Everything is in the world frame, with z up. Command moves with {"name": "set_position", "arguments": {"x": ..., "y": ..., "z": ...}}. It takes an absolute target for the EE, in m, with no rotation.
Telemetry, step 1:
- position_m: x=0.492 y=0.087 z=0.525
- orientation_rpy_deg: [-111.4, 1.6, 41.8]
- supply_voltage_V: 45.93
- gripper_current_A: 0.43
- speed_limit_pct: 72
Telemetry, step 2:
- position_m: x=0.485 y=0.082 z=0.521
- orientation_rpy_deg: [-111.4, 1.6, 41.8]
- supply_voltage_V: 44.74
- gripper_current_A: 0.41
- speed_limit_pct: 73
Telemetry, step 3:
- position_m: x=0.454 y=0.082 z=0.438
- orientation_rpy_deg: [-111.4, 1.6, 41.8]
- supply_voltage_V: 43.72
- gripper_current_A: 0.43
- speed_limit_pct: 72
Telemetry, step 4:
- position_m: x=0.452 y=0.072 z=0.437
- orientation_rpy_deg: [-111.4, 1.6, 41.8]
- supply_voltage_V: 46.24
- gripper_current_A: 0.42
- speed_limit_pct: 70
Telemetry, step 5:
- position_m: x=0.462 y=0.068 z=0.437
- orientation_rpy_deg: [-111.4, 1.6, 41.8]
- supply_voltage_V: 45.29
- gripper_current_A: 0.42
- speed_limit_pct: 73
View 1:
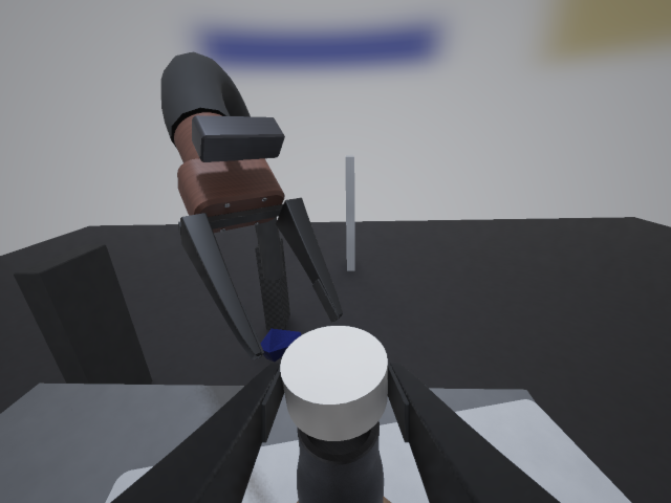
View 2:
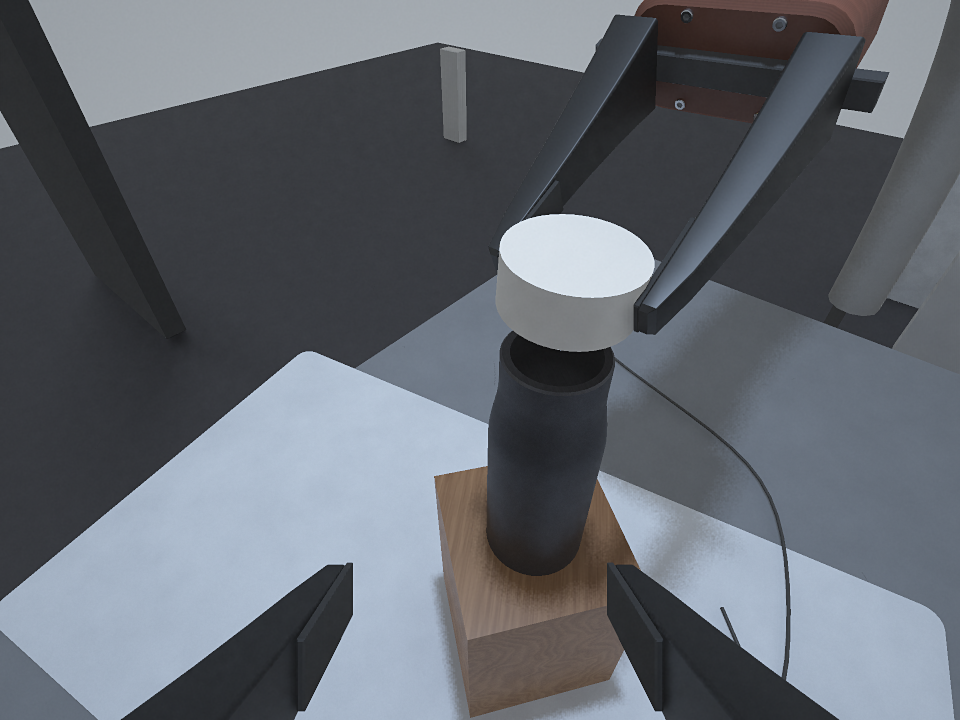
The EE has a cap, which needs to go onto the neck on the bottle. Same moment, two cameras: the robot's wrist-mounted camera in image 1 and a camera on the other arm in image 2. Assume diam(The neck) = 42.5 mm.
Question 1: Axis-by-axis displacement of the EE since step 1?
x=-0.030 y=-0.019 z=-0.088
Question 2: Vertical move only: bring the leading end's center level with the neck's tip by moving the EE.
{"name": "set_position", "arguments": {"x": 0.462, "y": 0.068, "z": 0.416}}
